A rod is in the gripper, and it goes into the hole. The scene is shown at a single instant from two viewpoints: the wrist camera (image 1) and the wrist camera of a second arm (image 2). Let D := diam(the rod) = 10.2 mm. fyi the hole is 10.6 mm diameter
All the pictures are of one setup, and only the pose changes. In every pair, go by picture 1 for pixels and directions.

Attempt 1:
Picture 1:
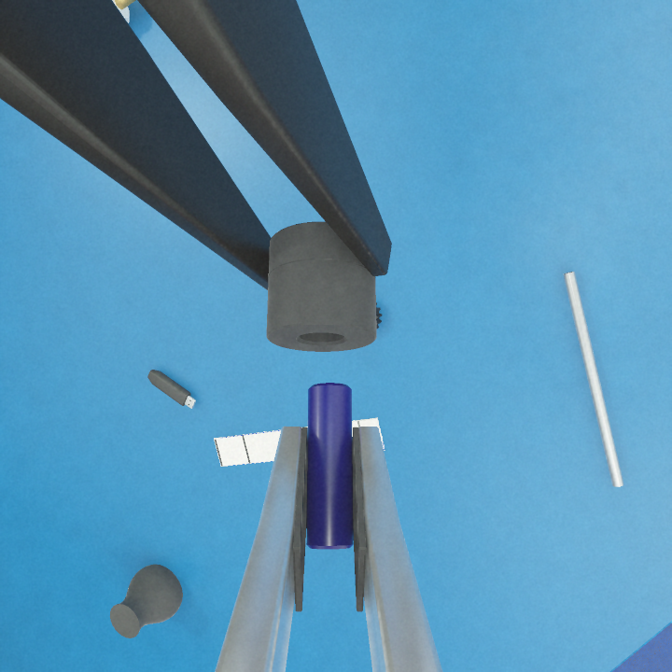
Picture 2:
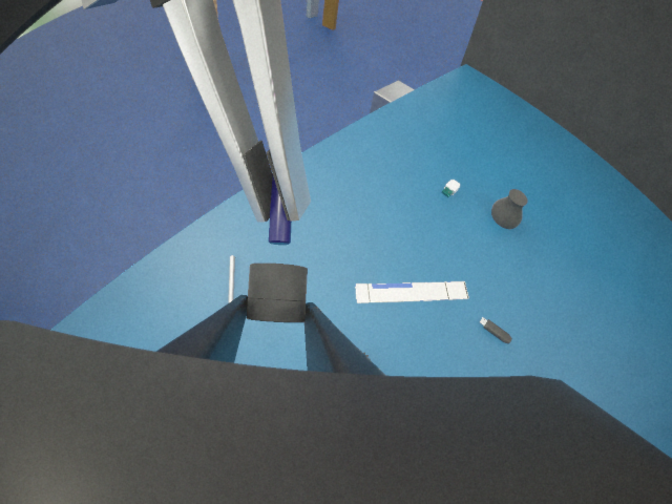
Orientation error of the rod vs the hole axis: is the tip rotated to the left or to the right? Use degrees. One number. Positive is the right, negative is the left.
-0.2
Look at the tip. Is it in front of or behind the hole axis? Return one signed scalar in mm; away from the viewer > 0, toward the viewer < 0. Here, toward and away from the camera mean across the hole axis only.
3
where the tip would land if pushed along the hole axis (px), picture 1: (330, 342)
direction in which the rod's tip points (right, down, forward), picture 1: [-0.01, -0.96, 0.29]
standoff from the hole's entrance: 11 mm

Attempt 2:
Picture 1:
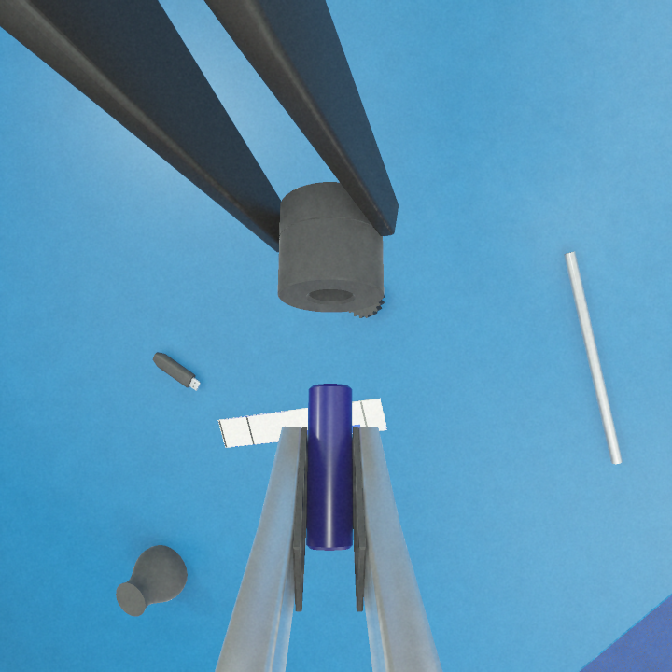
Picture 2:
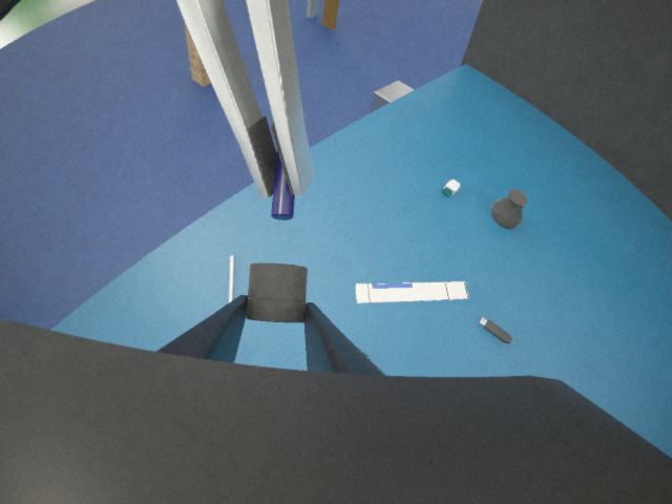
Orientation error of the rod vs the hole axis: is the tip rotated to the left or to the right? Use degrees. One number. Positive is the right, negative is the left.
0.0
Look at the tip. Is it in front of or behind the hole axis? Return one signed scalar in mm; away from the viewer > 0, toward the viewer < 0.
0
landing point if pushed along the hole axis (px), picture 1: (330, 297)
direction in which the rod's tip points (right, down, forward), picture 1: [0.00, -0.97, 0.25]
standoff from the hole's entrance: 22 mm

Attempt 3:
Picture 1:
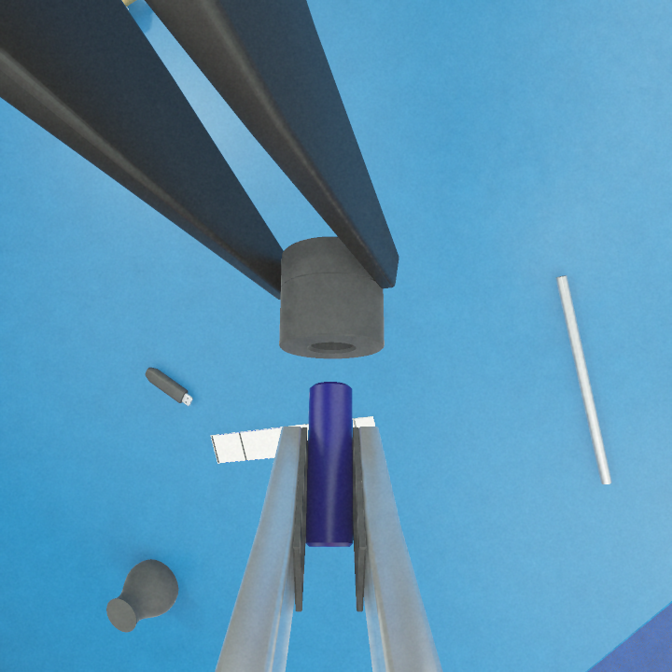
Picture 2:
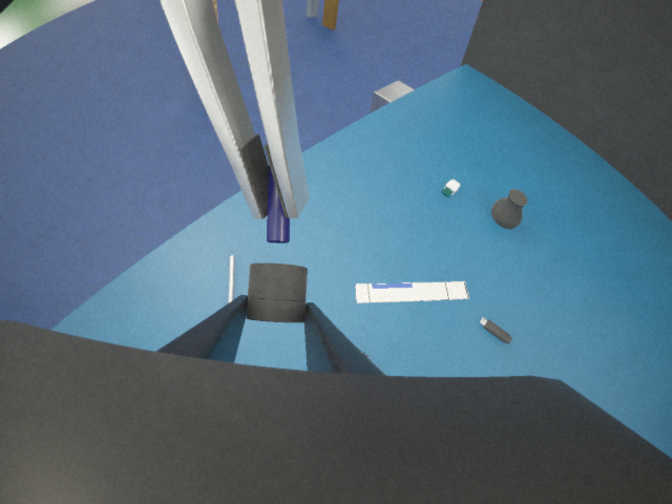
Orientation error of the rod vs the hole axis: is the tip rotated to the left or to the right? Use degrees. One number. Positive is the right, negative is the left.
0.3
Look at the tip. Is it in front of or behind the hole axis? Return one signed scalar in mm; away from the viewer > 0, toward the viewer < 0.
-3
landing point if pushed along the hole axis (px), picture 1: (331, 345)
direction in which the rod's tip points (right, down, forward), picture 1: [0.00, -0.93, 0.37]
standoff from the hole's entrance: 10 mm

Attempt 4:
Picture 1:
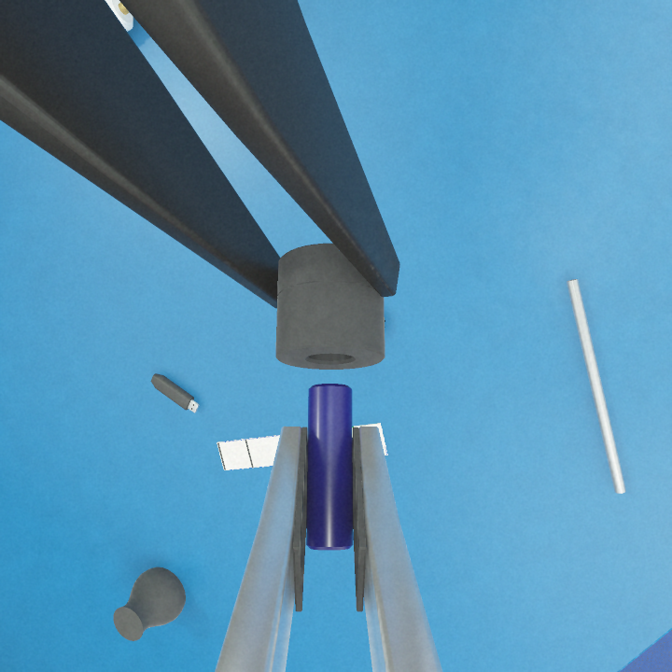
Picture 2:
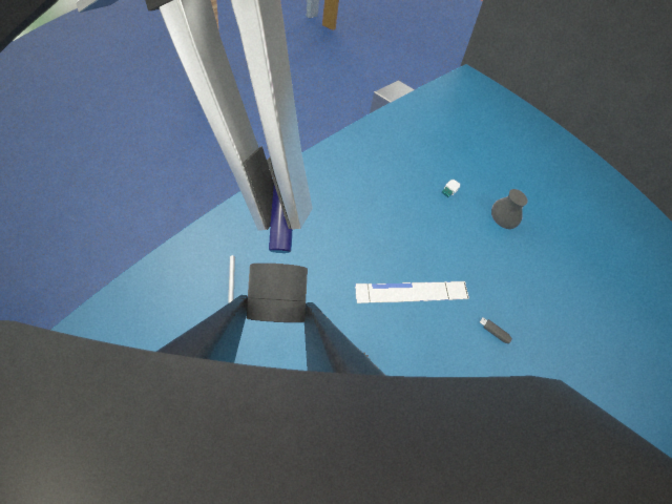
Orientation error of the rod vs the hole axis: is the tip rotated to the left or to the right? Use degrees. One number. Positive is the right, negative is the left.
-0.1
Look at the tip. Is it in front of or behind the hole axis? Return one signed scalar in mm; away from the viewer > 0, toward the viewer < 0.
0
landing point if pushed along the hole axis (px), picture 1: (330, 359)
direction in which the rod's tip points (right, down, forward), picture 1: [0.00, -0.97, 0.26]
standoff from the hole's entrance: 7 mm

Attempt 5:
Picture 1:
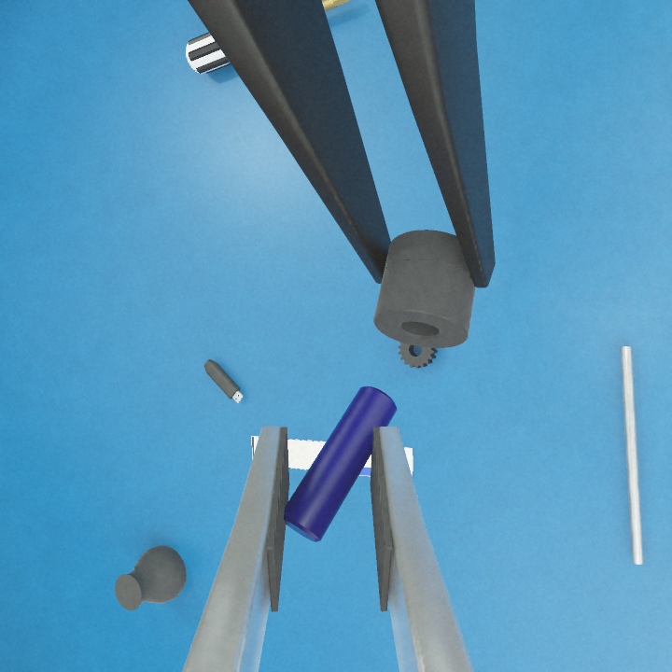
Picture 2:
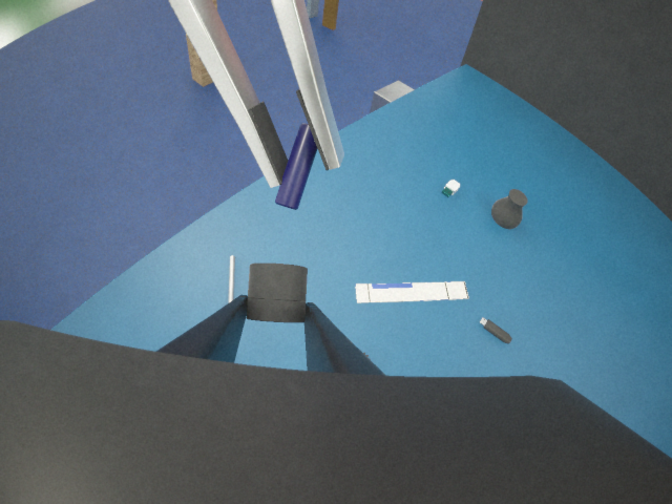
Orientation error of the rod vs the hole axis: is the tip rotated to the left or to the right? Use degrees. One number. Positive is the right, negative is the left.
18.2
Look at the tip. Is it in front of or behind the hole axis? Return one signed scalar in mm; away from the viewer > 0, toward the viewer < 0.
-12
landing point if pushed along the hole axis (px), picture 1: (397, 308)
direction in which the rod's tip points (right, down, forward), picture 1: [0.51, -0.75, 0.41]
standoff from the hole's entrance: 24 mm
